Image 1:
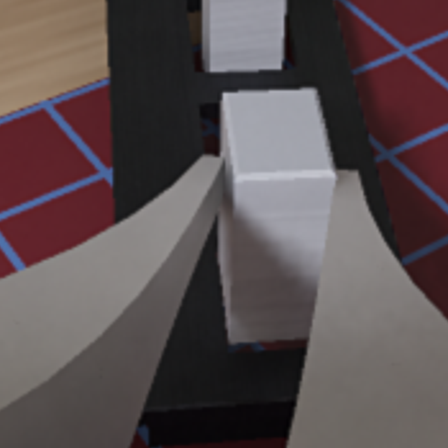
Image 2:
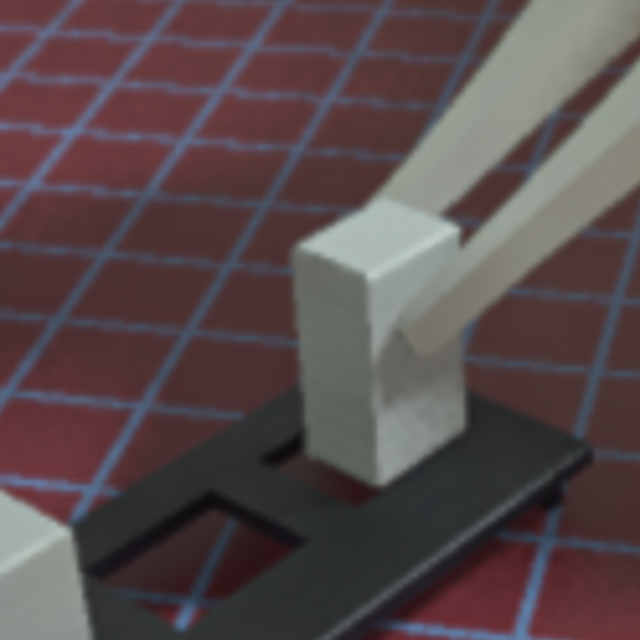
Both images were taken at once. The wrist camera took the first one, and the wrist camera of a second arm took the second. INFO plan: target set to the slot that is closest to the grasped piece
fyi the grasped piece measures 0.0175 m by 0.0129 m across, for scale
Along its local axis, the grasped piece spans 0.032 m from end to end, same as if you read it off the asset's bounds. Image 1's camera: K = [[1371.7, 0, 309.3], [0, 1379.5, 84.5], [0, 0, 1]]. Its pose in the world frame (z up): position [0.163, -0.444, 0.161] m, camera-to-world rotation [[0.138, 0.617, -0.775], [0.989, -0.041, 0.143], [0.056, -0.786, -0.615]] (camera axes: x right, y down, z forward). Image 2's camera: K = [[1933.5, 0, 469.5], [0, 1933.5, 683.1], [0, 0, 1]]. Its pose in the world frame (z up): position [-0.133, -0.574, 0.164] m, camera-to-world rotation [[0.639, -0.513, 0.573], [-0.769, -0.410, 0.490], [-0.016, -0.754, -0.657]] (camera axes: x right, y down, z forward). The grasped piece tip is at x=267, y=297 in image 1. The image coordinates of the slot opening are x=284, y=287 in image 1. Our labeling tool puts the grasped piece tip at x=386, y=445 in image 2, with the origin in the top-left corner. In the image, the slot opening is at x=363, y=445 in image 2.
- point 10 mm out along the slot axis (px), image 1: x=287, y=238
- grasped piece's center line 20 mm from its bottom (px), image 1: x=273, y=194
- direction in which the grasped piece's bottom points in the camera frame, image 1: [-0.06, 0.78, 0.62]
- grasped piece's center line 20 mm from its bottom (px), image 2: x=380, y=315
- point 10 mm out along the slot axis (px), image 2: x=360, y=382
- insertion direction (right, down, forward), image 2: [0.02, 0.75, 0.66]
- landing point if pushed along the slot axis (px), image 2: x=387, y=446
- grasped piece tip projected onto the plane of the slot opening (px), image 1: x=267, y=298

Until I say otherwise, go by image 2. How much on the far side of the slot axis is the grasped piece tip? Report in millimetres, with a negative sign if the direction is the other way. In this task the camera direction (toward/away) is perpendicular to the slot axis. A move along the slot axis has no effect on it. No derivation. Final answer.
-0.5

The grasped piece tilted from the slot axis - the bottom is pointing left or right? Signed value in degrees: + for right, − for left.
0

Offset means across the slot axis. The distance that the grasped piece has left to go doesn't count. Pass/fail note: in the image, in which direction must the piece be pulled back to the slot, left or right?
Left

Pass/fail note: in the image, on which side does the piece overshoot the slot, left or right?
Right

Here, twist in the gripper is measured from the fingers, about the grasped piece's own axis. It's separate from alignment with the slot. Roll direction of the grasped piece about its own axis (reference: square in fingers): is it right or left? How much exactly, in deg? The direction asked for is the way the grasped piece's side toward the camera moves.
13 degrees right

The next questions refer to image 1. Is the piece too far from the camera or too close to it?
Too close to the camera, by 2.2 mm.

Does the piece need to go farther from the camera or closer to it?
Farther from the camera, by 2.2 mm.

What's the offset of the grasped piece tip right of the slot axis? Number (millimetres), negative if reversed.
-2.3
